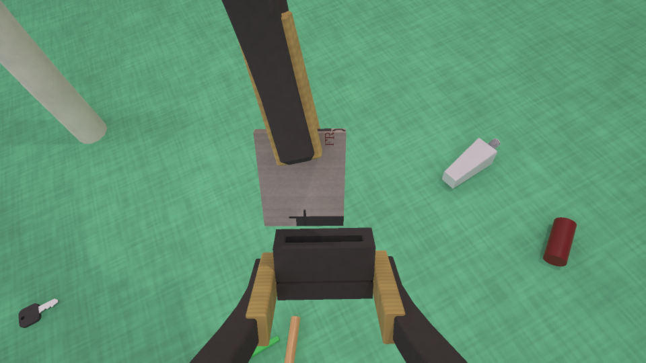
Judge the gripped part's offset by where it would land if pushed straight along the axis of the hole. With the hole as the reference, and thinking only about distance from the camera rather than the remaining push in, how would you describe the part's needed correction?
Further from the camera
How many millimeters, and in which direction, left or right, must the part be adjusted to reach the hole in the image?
6.2 mm, right
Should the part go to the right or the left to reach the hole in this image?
The right
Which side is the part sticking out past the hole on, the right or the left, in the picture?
left
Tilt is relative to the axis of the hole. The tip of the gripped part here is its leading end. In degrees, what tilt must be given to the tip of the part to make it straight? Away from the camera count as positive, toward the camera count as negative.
-6°
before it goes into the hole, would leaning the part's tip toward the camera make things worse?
no
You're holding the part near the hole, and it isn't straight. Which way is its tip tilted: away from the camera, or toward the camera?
away
